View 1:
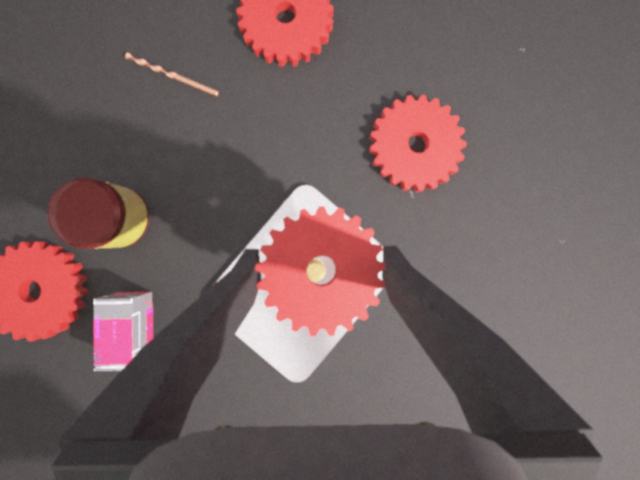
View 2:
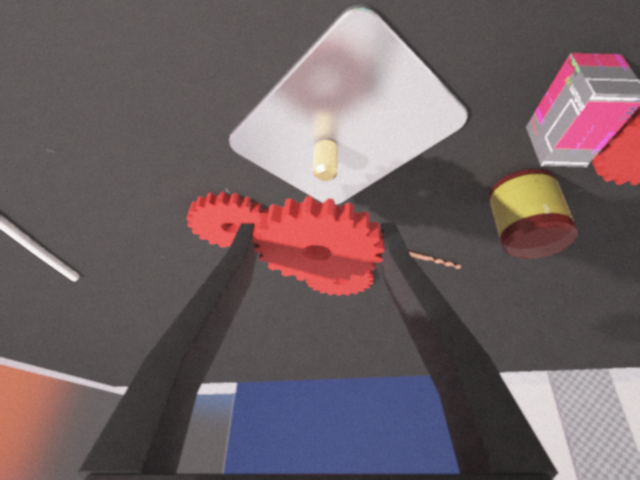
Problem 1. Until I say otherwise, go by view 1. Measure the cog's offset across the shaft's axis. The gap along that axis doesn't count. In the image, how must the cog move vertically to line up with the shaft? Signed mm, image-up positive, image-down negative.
-3.2 mm
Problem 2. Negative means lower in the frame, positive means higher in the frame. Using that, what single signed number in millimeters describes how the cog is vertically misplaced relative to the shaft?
+3.2 mm
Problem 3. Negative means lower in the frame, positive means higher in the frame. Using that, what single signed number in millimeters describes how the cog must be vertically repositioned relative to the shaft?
-3.2 mm
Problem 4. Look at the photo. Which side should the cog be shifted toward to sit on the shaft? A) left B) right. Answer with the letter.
A
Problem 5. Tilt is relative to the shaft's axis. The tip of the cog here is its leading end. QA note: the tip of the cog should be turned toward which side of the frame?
Right
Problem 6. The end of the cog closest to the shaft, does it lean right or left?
It leans left.
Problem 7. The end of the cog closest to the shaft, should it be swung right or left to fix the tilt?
It should be swung right.
